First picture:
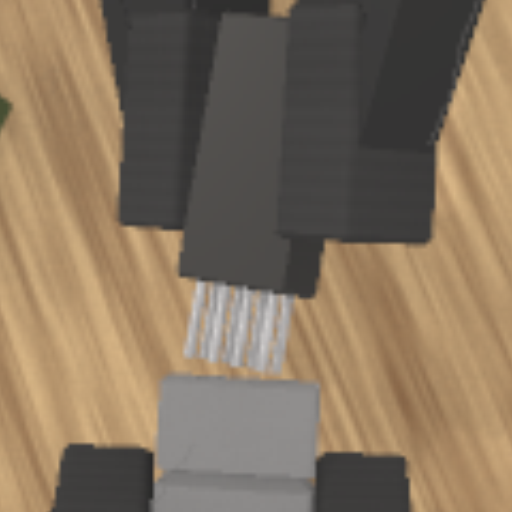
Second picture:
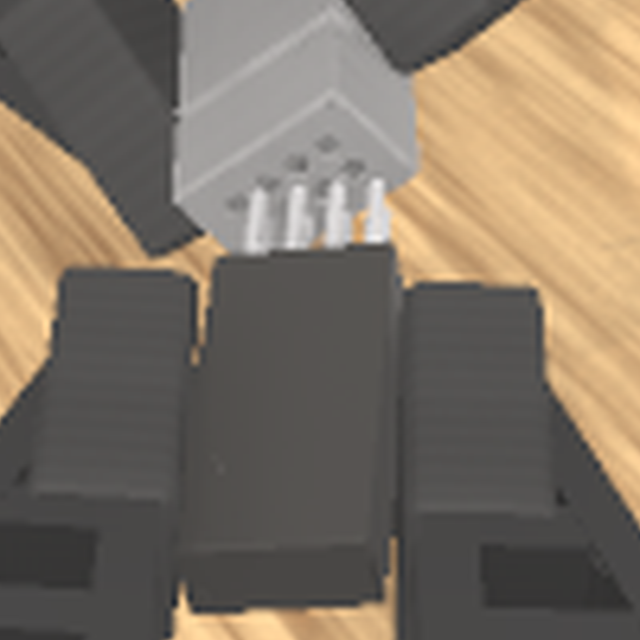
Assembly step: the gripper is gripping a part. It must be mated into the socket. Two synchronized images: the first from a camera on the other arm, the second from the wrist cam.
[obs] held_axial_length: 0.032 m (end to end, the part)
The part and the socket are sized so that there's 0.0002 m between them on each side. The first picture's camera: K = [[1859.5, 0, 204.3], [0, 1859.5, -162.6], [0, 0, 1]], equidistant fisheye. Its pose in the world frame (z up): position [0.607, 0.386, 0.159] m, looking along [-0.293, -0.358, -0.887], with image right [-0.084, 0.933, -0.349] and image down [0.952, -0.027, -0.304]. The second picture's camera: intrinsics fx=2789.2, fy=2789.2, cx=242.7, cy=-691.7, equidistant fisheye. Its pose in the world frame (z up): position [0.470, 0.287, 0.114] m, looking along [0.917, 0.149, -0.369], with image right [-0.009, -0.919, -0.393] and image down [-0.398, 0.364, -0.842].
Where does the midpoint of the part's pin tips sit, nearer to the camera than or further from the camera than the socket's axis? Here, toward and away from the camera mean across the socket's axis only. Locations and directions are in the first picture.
further
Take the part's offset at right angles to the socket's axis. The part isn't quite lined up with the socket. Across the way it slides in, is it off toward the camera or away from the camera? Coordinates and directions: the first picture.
away
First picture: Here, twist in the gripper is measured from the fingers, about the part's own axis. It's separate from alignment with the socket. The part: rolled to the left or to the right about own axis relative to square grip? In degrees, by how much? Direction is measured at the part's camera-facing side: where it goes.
13° right
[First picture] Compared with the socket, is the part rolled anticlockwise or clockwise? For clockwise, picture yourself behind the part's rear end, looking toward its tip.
clockwise
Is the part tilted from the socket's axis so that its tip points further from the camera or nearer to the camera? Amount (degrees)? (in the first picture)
0°
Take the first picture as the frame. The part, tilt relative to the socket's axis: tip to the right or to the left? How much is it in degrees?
6° left
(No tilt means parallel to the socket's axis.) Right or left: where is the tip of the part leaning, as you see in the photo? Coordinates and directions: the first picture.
left
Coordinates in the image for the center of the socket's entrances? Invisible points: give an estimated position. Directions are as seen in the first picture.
(242, 379)
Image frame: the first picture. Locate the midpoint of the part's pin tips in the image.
(231, 365)
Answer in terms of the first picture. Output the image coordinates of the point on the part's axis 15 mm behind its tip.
(260, 201)
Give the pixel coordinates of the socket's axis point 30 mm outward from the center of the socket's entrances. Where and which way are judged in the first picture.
(262, 47)
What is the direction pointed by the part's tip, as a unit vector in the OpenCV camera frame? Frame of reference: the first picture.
[-0.17, 0.96, -0.23]
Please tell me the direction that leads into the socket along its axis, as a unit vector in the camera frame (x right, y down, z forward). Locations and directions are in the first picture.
[-0.06, 0.97, -0.24]
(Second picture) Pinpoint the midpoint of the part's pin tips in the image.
(322, 204)
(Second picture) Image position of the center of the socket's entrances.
(295, 188)
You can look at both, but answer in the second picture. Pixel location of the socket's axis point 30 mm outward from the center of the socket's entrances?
(295, 515)
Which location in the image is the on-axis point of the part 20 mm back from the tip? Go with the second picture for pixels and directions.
(295, 430)
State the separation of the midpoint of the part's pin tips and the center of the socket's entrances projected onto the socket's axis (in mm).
1
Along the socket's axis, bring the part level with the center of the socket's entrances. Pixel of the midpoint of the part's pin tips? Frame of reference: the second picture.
(321, 193)
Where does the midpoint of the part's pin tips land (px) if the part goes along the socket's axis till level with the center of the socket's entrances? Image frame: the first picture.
(231, 378)
